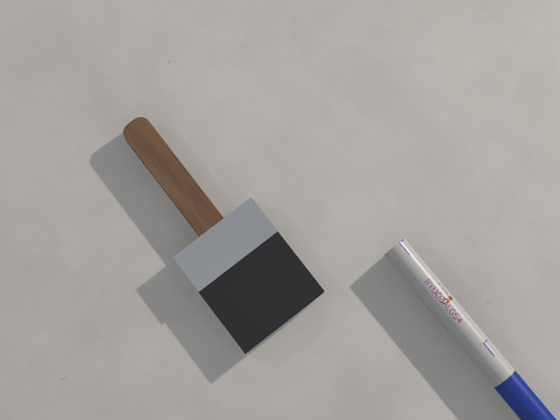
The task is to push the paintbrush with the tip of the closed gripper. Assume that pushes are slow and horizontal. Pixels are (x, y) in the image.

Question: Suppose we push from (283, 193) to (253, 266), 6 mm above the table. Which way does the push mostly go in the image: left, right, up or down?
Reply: down

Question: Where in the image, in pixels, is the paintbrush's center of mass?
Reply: (223, 242)

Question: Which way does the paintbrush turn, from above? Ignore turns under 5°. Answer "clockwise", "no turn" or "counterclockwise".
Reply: clockwise
